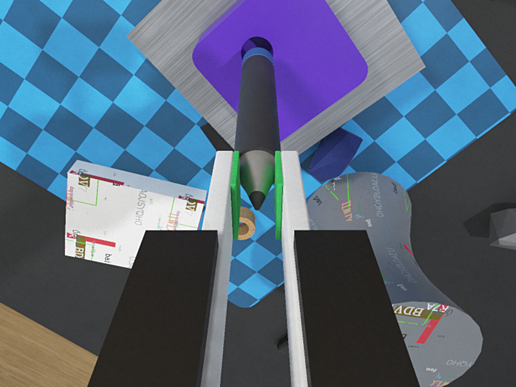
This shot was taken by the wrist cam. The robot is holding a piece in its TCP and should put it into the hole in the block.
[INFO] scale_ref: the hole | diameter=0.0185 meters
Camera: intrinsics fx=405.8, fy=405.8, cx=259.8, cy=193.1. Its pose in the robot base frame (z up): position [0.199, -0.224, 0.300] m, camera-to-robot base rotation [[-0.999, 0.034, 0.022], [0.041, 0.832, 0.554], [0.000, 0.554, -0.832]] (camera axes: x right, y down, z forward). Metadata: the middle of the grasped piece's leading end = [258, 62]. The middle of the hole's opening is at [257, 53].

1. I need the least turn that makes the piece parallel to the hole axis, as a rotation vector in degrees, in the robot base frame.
[4, 0, 0]
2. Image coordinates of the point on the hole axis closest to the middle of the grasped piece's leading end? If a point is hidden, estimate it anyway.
[256, 61]
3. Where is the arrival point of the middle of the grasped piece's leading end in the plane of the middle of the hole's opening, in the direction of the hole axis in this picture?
[258, 54]
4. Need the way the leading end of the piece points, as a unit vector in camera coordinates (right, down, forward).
[0.00, -0.60, 0.80]
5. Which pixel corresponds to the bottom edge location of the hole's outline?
[257, 69]
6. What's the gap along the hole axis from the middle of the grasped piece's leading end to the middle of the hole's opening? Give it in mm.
Unclear from nearly end-on: about 8 to 34 mm. A look from the side would help.
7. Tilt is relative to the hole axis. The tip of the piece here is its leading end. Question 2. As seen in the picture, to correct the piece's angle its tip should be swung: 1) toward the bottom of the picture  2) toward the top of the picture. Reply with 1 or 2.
1
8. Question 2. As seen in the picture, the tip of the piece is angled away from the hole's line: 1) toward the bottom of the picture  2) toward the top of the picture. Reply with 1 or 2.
2
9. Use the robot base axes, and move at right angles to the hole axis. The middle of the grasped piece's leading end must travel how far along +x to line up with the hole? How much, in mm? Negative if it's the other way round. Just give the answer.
1
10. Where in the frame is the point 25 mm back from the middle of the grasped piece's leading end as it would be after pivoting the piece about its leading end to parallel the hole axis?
[257, 77]
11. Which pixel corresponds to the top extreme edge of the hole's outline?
[257, 36]
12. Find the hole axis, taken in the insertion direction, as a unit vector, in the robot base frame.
[0.00, 0.00, -1.00]
